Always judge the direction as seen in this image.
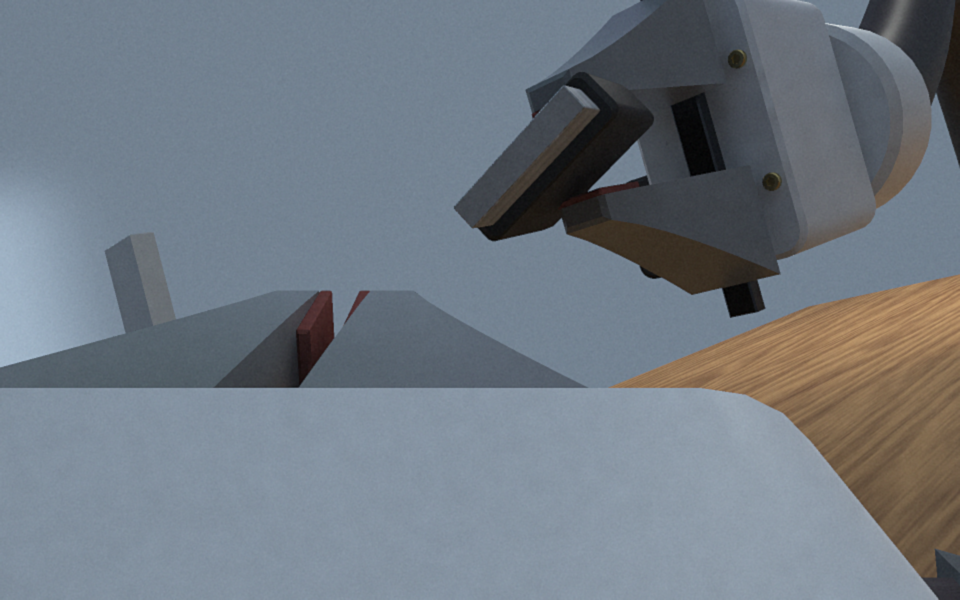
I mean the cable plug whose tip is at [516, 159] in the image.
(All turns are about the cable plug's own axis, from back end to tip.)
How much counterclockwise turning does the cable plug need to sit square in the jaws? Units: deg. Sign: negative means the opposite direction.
-28
